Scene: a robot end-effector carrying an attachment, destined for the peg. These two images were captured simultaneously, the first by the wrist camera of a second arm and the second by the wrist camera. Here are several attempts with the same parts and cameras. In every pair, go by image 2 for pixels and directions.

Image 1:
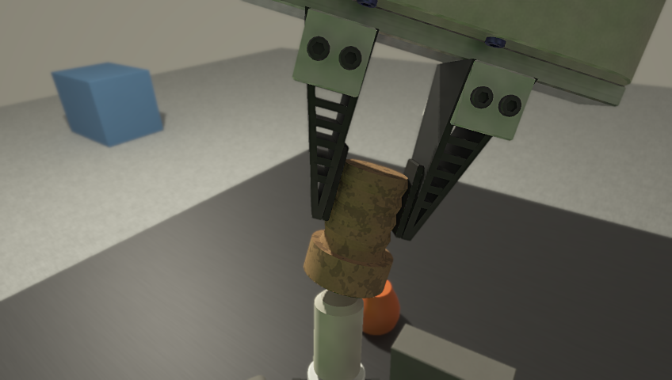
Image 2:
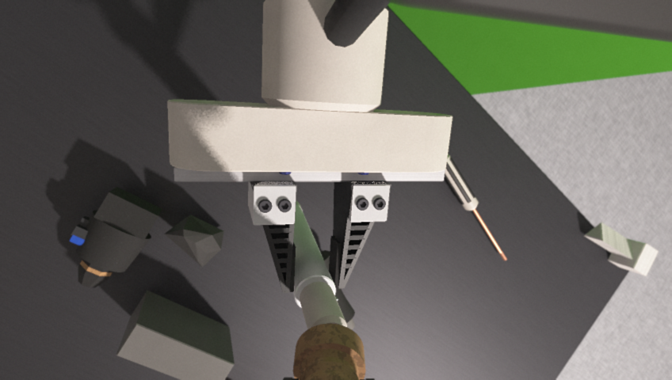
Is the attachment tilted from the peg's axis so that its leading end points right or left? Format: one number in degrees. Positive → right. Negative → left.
14.2
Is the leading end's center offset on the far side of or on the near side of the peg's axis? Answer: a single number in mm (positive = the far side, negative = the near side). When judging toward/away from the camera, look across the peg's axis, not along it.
1.7
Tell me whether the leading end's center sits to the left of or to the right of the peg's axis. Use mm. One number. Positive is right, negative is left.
-1.9

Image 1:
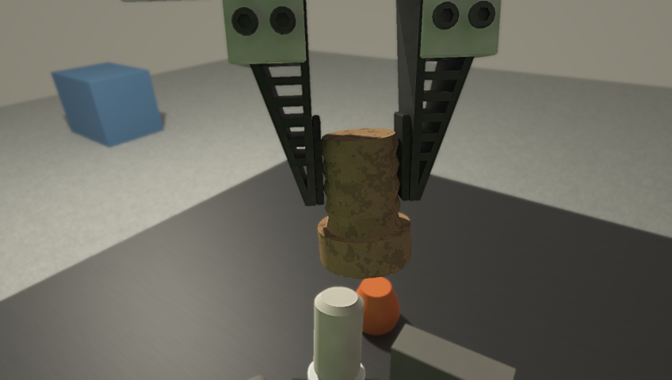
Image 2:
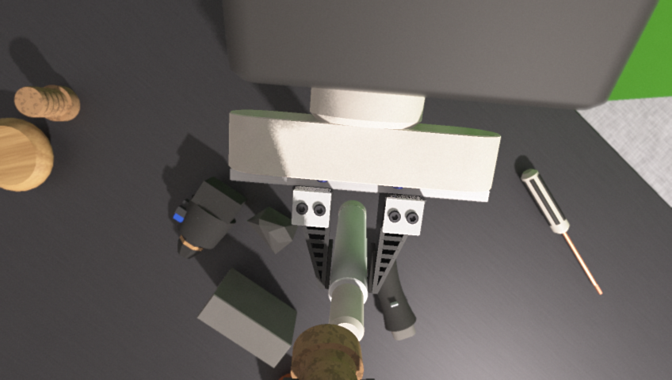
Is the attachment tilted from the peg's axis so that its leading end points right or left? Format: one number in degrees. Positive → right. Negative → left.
-6.0
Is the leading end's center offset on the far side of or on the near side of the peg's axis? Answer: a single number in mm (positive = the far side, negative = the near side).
-5.3
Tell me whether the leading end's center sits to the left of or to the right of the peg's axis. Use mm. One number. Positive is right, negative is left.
-7.1

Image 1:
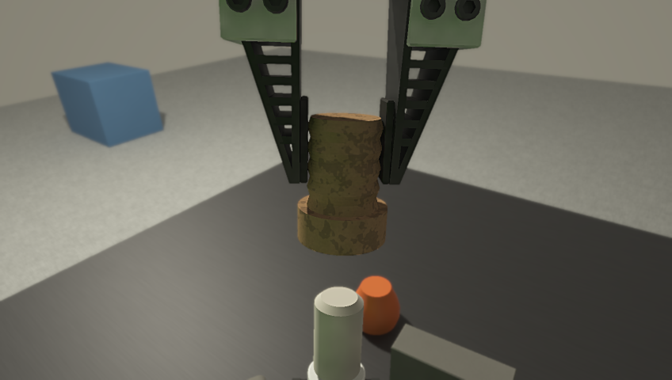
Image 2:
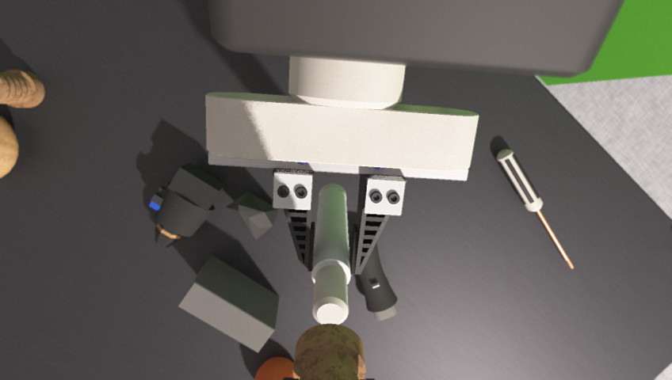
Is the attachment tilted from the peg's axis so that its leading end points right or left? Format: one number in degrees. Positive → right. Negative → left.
0.0
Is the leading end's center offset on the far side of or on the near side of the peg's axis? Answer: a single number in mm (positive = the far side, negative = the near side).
0.0
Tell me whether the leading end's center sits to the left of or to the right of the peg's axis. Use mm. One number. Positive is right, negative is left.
0.0

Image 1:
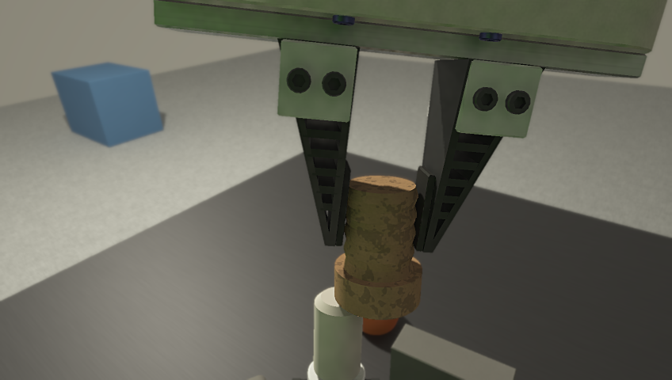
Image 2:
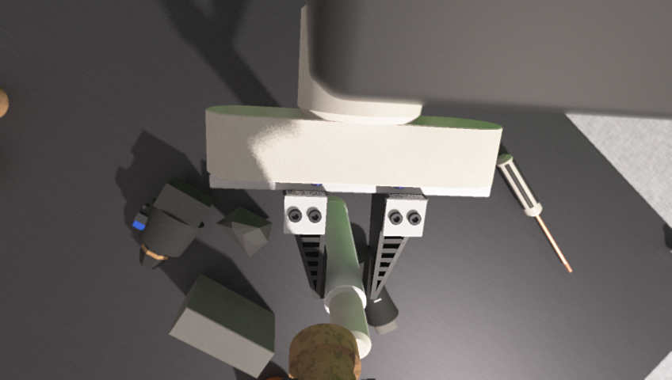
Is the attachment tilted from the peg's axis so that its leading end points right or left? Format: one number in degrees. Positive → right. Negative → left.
-1.1
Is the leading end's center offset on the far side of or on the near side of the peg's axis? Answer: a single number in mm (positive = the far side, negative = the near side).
-3.9
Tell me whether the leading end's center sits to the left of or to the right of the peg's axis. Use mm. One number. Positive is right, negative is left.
-11.1
